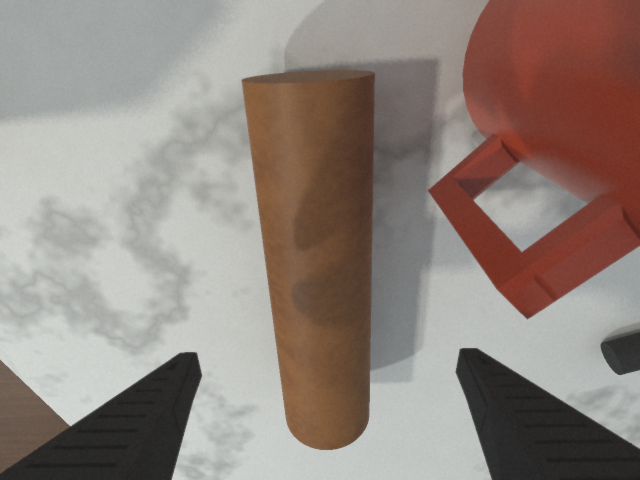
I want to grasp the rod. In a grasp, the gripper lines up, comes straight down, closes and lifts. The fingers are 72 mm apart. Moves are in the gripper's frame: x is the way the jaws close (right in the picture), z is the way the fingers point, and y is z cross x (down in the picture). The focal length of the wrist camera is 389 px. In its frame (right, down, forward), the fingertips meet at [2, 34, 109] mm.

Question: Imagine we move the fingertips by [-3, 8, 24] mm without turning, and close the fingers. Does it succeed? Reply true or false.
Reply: false

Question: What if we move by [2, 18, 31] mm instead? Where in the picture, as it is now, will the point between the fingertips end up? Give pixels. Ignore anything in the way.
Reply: [331, 335]
